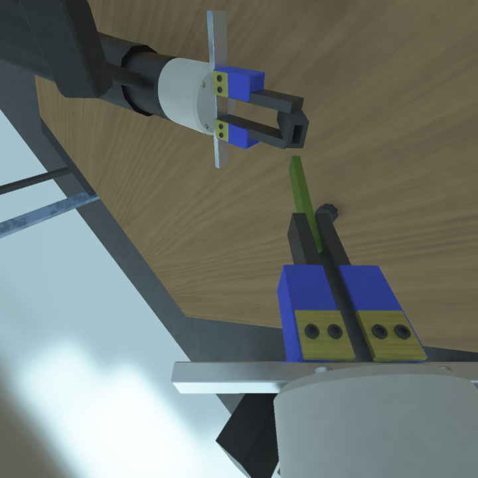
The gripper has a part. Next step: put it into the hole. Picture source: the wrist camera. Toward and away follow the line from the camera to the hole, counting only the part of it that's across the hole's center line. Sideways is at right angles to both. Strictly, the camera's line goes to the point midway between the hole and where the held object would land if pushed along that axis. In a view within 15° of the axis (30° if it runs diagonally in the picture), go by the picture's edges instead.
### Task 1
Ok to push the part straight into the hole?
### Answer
Not yet. Tilt the part's rear end 6° to the right and 11° toward the viewer, pivoting on its tip. Move the part 9.5 mm to the right and 10.8 mm toward the viewer. Then slide it straight in.
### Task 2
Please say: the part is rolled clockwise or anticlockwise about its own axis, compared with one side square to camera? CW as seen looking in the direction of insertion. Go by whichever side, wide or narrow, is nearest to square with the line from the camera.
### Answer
Clockwise
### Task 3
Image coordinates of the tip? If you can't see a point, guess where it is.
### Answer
(294, 162)
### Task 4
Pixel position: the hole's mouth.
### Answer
(297, 134)
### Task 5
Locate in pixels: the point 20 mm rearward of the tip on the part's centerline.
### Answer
(298, 182)
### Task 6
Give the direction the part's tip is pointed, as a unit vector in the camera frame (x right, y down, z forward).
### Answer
[-0.01, -0.84, 0.54]
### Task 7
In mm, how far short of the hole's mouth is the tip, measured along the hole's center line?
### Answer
15.0 mm
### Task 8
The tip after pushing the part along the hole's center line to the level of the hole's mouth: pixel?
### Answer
(290, 153)
